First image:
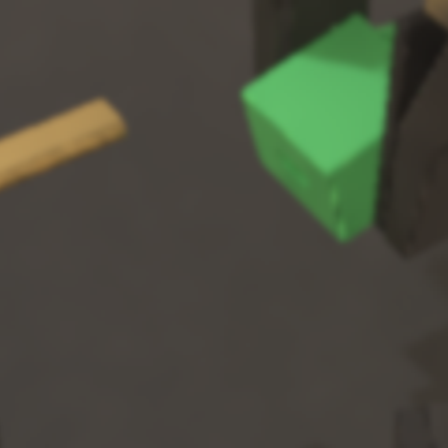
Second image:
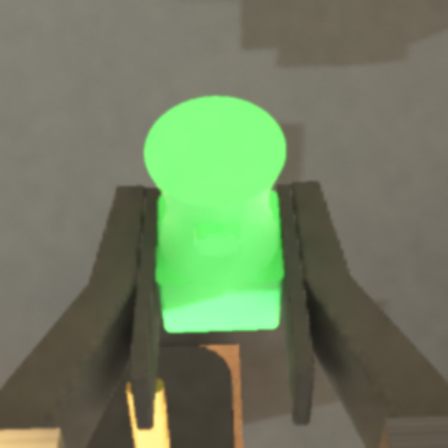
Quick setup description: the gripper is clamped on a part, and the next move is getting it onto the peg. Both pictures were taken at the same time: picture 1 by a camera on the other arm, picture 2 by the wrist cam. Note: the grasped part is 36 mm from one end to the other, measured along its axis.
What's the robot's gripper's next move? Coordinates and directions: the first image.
Swing the part's tail end 10° toward the bottom of the picture and 11° further from the camera, pivoting on its leading end. Move the part 12.7 mm toward the top of the picture and 3.5 mm further from the camera. Then guide it straight on.
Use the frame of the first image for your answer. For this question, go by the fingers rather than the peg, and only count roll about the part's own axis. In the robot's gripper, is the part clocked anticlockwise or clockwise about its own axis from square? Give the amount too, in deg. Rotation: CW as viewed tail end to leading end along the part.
0°
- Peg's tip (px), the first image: (112, 118)
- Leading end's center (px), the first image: (292, 167)
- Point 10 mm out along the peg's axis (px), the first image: (191, 84)
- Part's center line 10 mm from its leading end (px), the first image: (364, 117)
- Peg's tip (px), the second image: (145, 386)
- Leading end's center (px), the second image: (221, 286)
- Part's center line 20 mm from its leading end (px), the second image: (218, 220)
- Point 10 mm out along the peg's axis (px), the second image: (140, 346)
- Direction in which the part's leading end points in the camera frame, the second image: [0.01, 0.66, 0.75]
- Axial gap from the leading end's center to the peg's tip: 15.3 mm
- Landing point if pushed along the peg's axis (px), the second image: (222, 349)
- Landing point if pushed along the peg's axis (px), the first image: (172, 223)
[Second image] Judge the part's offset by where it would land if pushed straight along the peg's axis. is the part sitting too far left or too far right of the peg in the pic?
too far right
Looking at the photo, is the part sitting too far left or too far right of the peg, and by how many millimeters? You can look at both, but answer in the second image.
Too far right, 12.3 mm
